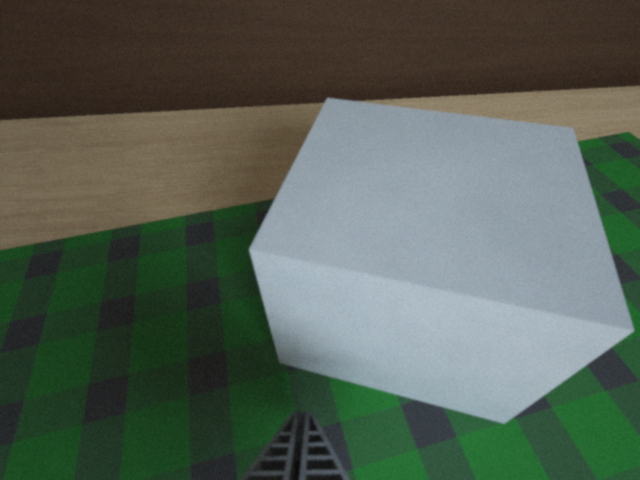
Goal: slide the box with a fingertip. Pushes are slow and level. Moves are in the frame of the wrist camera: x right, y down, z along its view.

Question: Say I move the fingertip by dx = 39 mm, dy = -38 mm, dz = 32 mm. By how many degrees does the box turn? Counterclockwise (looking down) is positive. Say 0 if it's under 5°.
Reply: 0

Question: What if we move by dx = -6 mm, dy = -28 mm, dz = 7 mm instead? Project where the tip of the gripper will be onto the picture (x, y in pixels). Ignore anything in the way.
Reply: (289, 354)
